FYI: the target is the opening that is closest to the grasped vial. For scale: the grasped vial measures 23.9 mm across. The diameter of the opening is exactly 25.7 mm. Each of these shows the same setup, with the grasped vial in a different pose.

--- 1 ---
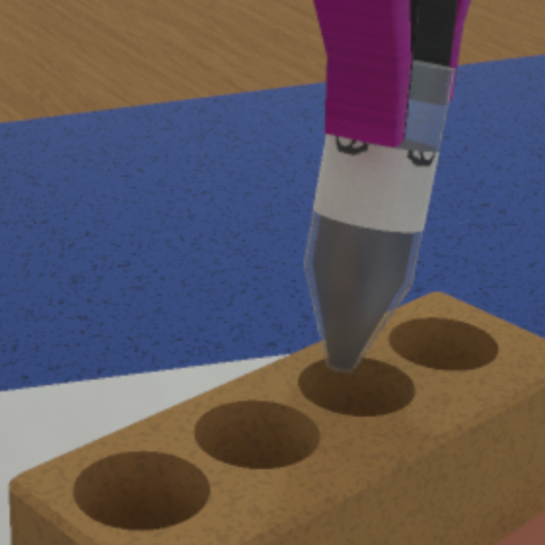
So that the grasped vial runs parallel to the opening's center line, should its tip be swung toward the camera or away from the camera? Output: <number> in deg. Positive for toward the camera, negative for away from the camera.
-13.5

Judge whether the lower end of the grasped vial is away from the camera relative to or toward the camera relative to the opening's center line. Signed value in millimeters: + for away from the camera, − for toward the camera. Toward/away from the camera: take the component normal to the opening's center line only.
4

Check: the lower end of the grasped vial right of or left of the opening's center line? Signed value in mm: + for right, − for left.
-4

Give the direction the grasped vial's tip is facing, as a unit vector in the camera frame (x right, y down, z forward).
[-0.17, 0.96, 0.23]

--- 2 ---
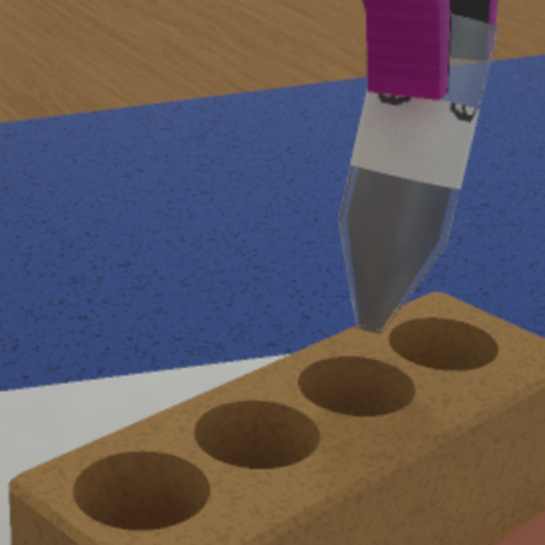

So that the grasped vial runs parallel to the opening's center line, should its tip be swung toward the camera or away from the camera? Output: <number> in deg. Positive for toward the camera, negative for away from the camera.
-18.9

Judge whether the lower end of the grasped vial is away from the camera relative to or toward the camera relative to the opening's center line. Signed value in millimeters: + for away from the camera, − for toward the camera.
5

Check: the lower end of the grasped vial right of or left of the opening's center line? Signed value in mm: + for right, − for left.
2

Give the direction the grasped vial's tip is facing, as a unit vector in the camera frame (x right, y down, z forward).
[-0.22, 0.97, 0.14]

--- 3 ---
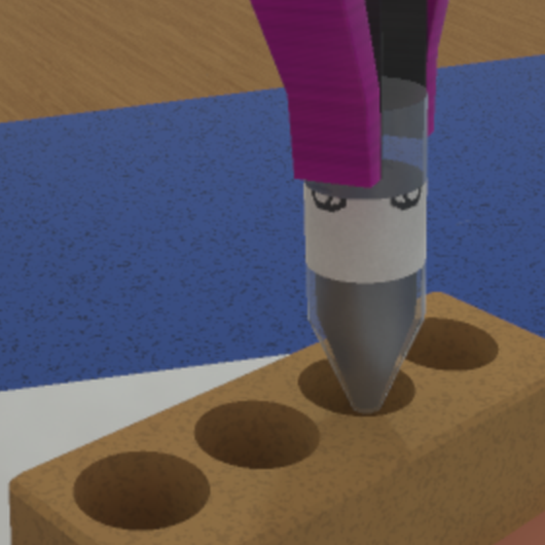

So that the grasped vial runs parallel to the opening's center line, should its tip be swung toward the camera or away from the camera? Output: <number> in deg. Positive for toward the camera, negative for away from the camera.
-1.4

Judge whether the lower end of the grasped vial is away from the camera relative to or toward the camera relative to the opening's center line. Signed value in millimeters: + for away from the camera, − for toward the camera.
-9

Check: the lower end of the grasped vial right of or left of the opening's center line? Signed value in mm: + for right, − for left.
3

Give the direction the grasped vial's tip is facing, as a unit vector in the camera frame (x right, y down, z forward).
[0.03, 0.91, 0.42]

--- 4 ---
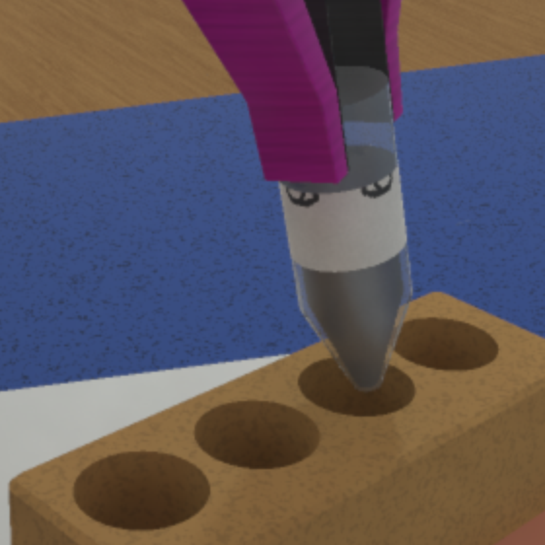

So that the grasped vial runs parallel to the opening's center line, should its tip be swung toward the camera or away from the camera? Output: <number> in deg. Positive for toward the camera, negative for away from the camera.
2.5

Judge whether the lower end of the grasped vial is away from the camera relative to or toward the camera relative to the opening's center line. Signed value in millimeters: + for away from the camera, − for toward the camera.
0

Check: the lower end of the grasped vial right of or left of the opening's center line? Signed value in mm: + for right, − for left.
2

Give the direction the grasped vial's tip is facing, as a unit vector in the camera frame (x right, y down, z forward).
[0.14, 0.87, 0.47]

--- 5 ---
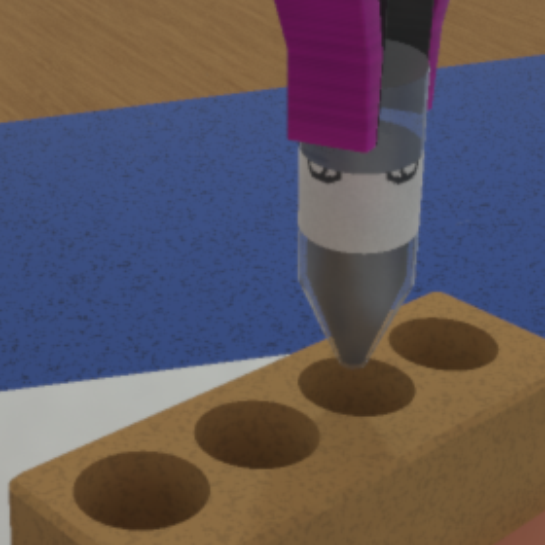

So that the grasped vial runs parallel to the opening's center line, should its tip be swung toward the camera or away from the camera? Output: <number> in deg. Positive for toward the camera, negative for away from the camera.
6.6

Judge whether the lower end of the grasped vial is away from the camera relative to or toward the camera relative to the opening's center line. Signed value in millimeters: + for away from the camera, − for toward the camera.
-3

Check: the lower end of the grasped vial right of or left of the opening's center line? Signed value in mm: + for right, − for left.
-1

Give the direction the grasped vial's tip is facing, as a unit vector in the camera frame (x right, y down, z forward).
[-0.01, 0.84, 0.55]

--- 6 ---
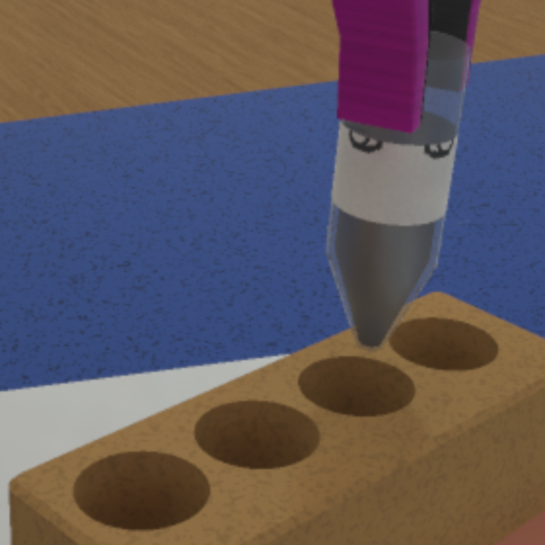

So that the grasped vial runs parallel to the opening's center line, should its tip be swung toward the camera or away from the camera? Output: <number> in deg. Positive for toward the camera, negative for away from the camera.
-0.3

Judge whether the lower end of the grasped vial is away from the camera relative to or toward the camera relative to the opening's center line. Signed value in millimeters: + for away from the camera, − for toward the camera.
7

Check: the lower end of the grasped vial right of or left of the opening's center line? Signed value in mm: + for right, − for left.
2

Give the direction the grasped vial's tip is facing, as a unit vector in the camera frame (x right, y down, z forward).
[-0.09, 0.89, 0.45]

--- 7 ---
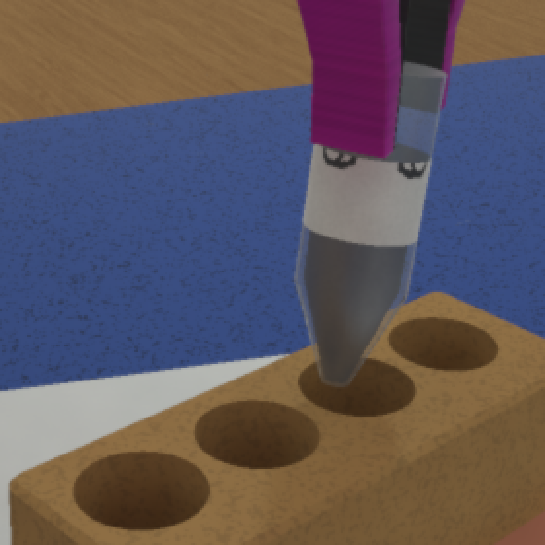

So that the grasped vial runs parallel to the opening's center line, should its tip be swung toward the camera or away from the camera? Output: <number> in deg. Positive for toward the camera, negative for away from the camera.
-9.7

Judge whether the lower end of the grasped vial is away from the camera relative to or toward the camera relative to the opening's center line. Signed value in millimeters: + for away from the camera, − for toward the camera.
-4

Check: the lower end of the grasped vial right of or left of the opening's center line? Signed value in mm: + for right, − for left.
-5

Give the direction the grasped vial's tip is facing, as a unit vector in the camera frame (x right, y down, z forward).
[-0.14, 0.94, 0.30]

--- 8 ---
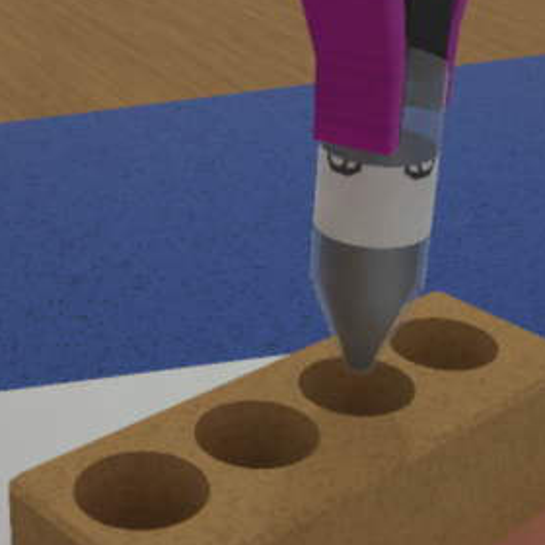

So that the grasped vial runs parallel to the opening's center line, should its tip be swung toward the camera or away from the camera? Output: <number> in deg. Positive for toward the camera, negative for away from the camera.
0.0

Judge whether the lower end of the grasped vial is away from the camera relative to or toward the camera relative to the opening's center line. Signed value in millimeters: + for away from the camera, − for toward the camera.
0

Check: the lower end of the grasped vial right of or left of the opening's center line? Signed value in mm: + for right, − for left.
0

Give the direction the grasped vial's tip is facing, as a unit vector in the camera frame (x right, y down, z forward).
[-0.06, 0.89, 0.45]
